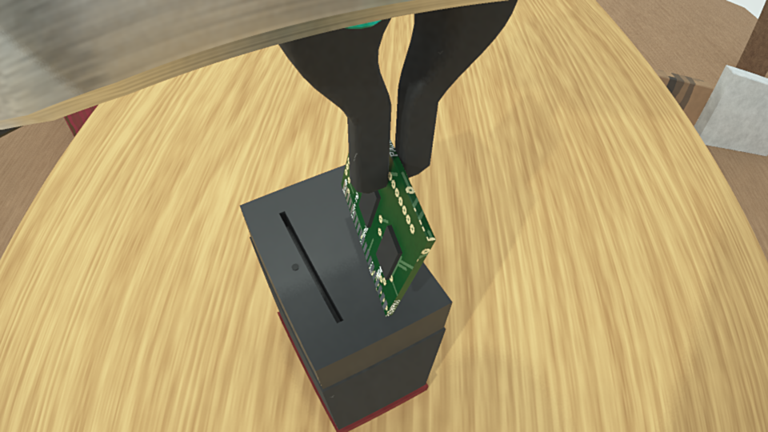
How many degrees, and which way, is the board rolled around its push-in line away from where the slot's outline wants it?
10.9° clockwise.
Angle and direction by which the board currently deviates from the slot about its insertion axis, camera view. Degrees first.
10.9° clockwise
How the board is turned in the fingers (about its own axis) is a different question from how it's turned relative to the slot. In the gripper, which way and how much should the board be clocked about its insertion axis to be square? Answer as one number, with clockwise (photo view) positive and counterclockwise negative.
-11.5°
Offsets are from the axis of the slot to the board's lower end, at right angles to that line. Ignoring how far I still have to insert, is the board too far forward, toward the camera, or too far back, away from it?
It's too far forward.
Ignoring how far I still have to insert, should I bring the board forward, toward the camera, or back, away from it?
I should bring it back.
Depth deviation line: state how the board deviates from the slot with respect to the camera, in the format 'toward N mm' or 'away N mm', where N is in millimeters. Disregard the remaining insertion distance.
toward 3.3 mm
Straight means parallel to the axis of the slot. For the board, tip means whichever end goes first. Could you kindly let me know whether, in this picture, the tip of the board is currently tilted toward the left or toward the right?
The tip is tilted toward the left.
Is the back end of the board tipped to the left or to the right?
right
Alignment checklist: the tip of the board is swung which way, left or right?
left
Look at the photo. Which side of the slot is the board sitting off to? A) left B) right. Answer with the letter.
B
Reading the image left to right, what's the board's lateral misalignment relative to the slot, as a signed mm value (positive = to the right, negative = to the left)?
+15.4 mm
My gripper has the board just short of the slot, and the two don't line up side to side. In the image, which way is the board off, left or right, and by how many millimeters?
Right, 15.4 mm
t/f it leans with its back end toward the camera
true
